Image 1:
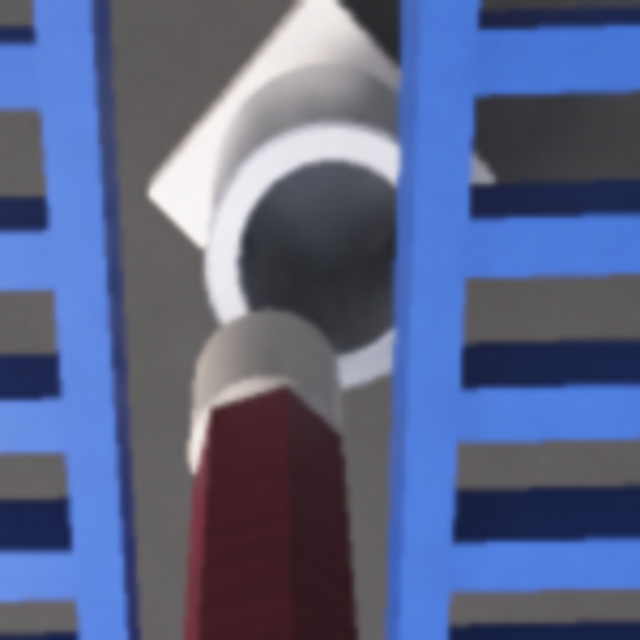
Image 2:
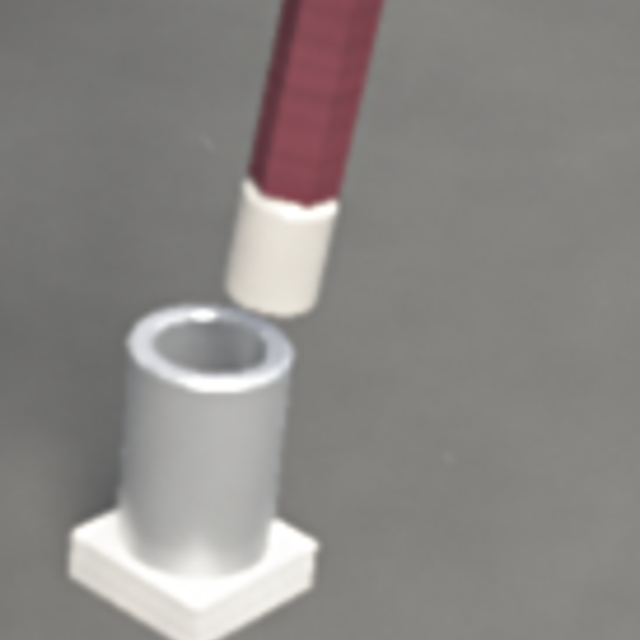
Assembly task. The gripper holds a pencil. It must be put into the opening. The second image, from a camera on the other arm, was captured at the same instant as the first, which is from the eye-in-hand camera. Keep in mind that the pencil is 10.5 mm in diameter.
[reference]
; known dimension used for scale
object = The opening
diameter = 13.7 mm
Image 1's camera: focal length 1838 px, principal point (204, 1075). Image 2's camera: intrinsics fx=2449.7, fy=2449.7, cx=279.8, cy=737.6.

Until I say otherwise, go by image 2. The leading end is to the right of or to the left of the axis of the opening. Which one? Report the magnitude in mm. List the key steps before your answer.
Leading end at (268, 298), opening at (210, 343)
Gap along the axis ≈ 8.8 mm
Pushed straight in, it lands at (261, 367)
Its miss has a component of 52.5 px to the right
Scale that way ≈ 8.65 px/mm
Offset = 52.5 / 8.65 = 6.1 mm
Final answer: right, 6.1 mm
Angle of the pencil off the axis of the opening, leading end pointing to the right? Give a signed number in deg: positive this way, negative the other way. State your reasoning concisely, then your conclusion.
Leading end at (268, 298)
30 mm back along its center line: (322, 48)
If it were straight, that would be at (294, 44)
The difference has a component of 28.9 px to the right
At about 9.5 px/mm, that's 28.9 / 9.5 = 3.0 mm
Its back end leans asin(3.0 / 30) = 6° that way, so its leading end points to the left
Final answer: -6
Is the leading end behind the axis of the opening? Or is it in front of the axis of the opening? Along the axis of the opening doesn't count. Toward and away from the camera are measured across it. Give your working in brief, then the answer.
Image 2: leading end at (268, 298), opening at (210, 343)
Image 1: leading end at (267, 378), opening at (331, 263)
Let g be the gap along the axis, d the offset away from image 2's camera, and s the offset to the right in image 2
s ≈ 6.1 mm
In image 2 it looks 5.6 mm out along the axis: 0.87 g + 0.49 d - 0.01 s = 5.6
In image 1 it looks -5.7 mm across the axis (right is positive): 0.97 d - 0.22 s = -5.7
Solving: g = 9.0 mm, d = -4.5 mm
Final answer: in front
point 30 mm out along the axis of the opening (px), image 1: (346, 381)
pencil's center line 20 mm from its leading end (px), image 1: (267, 500)
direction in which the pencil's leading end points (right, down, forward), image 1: [0.02, -0.68, 0.74]
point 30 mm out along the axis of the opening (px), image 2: (231, 100)
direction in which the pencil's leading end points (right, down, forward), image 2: [-0.19, 0.77, 0.61]
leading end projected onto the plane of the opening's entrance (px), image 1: (266, 344)
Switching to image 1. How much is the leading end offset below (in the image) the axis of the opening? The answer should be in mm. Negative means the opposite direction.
5.9
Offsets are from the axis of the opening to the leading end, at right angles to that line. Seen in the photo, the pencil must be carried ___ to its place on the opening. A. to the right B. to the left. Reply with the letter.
A
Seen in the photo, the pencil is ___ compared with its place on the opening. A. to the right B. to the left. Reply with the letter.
B
